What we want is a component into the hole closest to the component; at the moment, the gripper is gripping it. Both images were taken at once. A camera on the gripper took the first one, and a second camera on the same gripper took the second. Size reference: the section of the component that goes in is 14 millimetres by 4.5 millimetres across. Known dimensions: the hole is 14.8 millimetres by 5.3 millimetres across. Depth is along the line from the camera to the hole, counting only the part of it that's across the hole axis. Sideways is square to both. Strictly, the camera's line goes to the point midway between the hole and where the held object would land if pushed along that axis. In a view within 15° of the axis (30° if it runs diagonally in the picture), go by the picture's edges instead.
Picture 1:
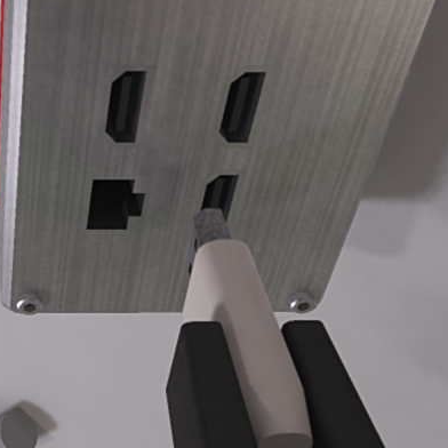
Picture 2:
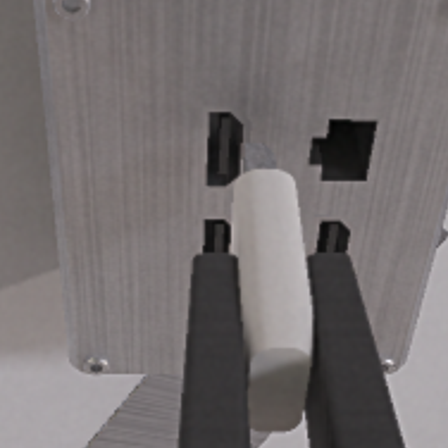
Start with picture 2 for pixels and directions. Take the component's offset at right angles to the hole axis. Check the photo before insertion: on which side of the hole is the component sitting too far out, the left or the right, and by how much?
The right, 4.6 mm
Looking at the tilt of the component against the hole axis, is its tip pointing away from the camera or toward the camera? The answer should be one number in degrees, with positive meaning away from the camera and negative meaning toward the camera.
0
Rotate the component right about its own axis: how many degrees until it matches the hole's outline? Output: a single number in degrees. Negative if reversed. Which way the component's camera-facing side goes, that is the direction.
1
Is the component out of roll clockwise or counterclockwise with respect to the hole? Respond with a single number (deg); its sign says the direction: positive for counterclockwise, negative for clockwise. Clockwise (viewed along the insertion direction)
1
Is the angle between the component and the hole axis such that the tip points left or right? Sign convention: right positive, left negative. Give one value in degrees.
0
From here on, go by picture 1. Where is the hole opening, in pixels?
[216, 205]
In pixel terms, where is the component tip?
[200, 236]
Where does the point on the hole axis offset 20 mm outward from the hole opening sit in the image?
[250, 301]
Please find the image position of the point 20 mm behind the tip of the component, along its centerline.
[234, 342]
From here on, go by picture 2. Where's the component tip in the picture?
[257, 177]
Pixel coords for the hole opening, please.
[224, 150]
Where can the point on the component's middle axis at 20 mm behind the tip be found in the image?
[266, 278]
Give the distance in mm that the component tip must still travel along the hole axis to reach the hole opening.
6.8 mm
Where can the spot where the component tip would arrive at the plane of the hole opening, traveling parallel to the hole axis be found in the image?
[254, 148]
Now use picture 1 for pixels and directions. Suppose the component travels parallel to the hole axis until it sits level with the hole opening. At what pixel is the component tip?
[190, 206]
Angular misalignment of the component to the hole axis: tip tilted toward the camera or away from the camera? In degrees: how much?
0 deg
